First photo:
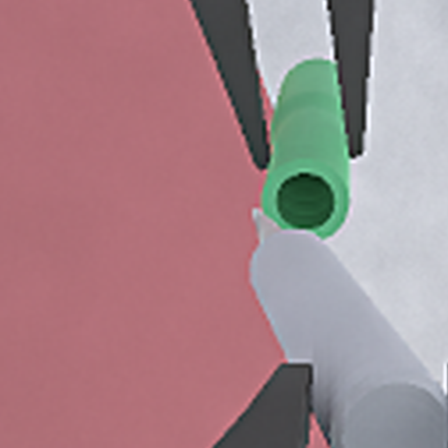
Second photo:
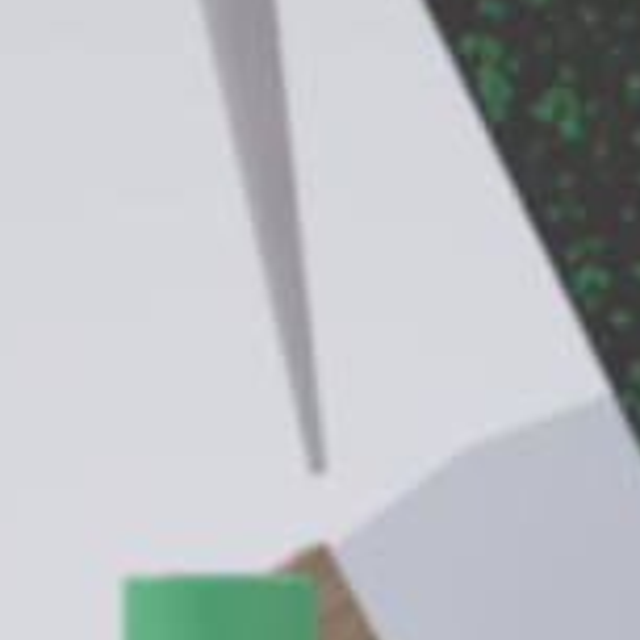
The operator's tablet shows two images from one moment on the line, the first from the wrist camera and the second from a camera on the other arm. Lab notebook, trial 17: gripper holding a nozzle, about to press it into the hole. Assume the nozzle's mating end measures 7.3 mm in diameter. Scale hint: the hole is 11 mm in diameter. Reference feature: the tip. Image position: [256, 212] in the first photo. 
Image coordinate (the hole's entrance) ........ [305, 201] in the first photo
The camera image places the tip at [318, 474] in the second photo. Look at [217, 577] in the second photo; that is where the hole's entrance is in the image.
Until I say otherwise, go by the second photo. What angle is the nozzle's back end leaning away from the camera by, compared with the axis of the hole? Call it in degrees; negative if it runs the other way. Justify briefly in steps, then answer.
If it were straight, the nozzle would be seen about 91° from end-on
It's seen about 87° from end-on
Its back end leans 91 - 87 = 4° nearer to the camera, so its tip points further from the camera
=> -4
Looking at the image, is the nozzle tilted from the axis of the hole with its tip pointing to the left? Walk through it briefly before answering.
Tip at [318, 474]
30 mm back along its center line: [254, 94]
If it were straight, that would be at [322, 93]
The difference has a component of 68.6 px to the left
At about 12.58 px/mm, that's 68.6 / 12.58 = 5.5 mm
Its back end leans asin(5.5 / 30) = 11° that way, so its tip points to the right
=> No
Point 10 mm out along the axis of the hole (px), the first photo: [303, 215]
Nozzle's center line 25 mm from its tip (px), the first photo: [273, 239]
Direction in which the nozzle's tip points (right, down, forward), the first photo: [-0.22, -0.21, 0.95]
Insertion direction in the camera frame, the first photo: [-0.05, -0.30, 0.95]
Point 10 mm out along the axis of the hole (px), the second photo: [217, 457]
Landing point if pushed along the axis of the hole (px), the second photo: [317, 578]
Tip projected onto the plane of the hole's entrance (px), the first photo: [259, 200]
